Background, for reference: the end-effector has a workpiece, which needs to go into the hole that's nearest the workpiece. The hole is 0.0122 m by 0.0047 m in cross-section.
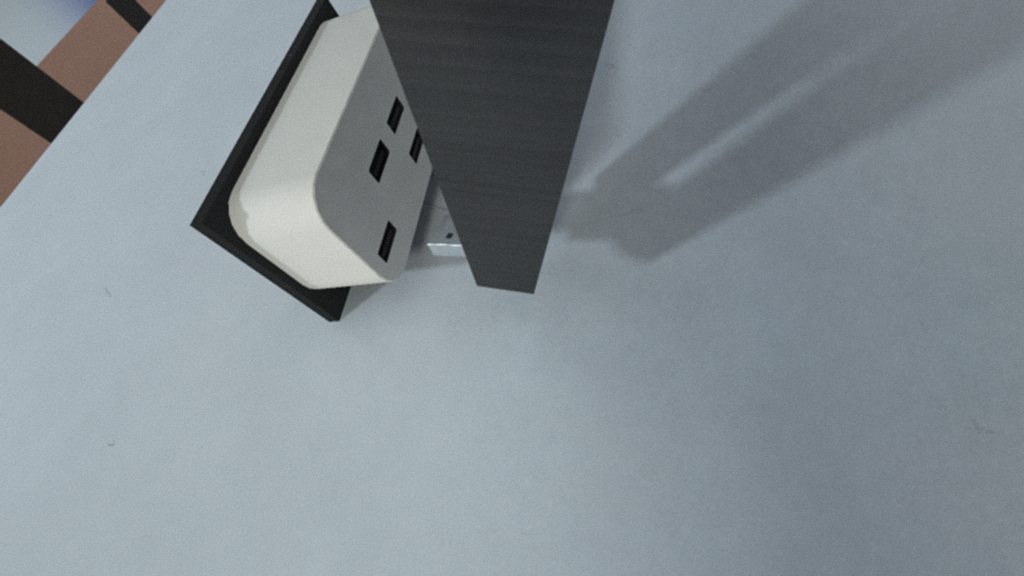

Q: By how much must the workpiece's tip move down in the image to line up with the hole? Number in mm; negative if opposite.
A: 0.0
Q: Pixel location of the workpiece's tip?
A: (439, 234)
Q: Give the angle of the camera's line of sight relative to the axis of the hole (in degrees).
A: 55
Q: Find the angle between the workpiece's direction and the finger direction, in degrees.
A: 73
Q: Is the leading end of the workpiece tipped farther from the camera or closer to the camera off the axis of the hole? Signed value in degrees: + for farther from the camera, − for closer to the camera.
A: +6
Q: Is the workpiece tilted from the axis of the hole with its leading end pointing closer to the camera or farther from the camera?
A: Farther
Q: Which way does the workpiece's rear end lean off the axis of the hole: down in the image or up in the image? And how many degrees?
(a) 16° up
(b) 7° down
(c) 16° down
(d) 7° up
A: b
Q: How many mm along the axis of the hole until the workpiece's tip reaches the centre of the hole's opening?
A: 17.2 mm
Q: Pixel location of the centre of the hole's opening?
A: (387, 241)
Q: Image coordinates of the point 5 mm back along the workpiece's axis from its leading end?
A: (454, 235)
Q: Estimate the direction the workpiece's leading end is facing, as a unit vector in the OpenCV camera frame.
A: [-0.90, -0.07, 0.44]
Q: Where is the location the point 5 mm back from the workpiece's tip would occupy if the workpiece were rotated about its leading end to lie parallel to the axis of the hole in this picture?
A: (455, 232)
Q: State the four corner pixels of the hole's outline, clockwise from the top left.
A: (388, 219), (396, 229), (386, 263), (377, 254)
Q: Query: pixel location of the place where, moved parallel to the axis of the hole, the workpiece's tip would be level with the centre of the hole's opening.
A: (387, 241)
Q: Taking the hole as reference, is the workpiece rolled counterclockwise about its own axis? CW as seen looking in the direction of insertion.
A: No
